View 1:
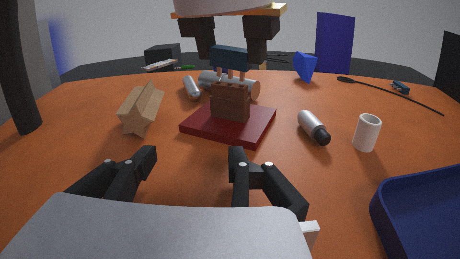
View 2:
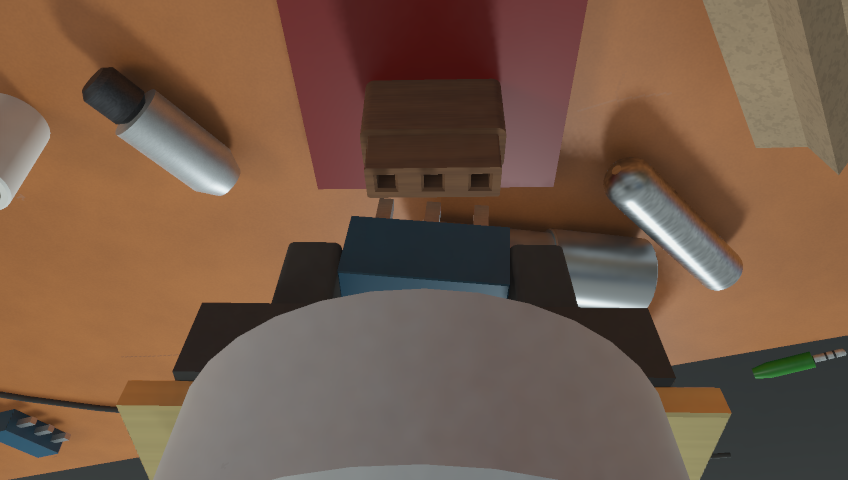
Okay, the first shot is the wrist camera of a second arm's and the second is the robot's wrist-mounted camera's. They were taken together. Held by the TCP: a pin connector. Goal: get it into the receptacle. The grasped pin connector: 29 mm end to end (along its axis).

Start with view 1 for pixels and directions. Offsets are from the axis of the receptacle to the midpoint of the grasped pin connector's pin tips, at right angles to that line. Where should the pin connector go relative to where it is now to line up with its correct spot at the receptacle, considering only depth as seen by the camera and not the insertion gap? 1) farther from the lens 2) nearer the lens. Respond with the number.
2
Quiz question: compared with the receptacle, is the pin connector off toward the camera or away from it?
Away from it
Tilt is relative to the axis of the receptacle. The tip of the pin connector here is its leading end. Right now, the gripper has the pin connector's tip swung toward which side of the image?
Left
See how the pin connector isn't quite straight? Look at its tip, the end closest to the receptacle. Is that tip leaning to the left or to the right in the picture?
Left
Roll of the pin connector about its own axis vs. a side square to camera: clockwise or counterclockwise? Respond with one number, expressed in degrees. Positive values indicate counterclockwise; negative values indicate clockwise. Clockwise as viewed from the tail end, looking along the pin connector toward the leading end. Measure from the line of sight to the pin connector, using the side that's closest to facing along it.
-26
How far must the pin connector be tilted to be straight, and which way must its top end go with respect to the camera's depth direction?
6 degrees, top end away from the camera
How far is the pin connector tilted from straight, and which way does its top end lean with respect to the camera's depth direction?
6 degrees, top end toward the camera
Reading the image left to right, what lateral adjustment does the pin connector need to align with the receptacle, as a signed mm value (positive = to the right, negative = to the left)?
-1 mm
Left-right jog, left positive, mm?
1 mm
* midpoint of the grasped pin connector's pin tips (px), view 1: [230, 78]
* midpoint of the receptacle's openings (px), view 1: [229, 84]
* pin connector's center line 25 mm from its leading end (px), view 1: [230, 52]
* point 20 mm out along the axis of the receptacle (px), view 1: [228, 63]
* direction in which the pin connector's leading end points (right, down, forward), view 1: [-0.01, 0.80, 0.60]
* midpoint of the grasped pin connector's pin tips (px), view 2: [433, 207]
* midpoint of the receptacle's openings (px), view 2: [433, 182]
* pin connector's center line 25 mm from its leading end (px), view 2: [424, 282]
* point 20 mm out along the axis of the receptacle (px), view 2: [432, 243]
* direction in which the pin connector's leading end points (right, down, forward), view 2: [0.09, -0.71, 0.70]
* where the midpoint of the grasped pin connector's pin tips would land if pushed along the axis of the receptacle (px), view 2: [433, 192]
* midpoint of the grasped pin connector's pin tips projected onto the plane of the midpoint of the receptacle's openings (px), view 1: [230, 83]
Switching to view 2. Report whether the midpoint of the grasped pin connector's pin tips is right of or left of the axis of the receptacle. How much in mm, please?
0 mm
